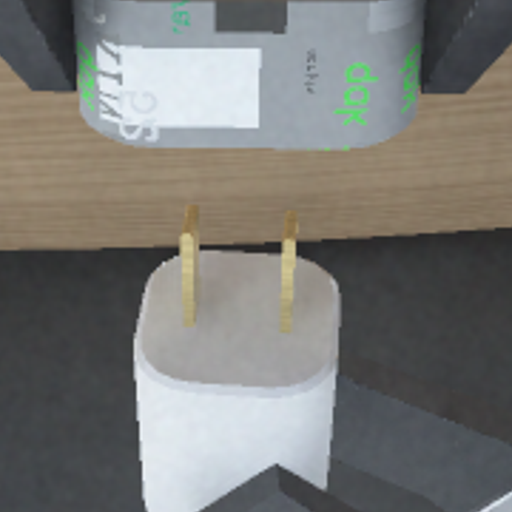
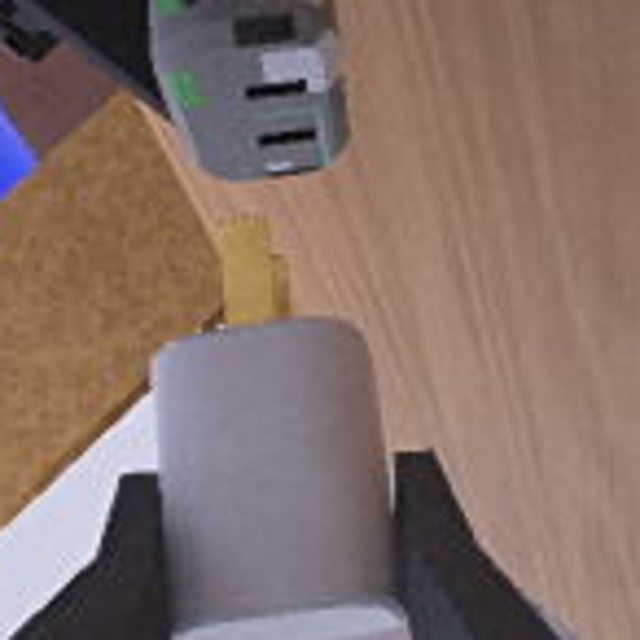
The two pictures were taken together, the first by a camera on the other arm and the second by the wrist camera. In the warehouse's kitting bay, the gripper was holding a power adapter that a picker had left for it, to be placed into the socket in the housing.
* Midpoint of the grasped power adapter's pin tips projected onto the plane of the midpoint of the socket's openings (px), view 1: (240, 110)

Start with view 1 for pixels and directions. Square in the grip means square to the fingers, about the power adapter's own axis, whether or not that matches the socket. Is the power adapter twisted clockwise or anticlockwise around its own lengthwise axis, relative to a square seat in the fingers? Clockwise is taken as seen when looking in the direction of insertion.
Anticlockwise
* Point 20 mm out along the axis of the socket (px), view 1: (248, 210)
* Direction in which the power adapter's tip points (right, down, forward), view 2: [-0.10, -0.96, 0.28]
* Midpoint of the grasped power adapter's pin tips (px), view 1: (239, 222)

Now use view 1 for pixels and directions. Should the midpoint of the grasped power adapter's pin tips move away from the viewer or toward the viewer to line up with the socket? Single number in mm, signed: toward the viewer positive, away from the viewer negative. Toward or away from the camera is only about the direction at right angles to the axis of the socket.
-5.5
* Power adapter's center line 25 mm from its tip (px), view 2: (270, 417)
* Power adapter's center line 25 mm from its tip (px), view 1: (238, 356)

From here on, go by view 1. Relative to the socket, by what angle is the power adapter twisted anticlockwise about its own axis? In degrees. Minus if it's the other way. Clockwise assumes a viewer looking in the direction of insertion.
4
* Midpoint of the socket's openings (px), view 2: (281, 114)
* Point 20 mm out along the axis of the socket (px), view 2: (294, 249)
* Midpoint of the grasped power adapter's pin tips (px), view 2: (252, 239)
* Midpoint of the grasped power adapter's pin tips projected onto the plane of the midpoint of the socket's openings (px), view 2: (242, 123)
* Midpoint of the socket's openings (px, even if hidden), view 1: (249, 84)
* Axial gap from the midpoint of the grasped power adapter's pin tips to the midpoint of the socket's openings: 17.3 mm

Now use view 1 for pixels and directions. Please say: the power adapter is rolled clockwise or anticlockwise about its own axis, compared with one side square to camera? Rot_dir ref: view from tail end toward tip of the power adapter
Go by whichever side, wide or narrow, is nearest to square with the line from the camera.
Anticlockwise

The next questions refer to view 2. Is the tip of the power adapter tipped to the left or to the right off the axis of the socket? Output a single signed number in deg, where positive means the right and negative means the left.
-1

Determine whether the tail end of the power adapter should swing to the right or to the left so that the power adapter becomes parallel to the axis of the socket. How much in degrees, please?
1° left
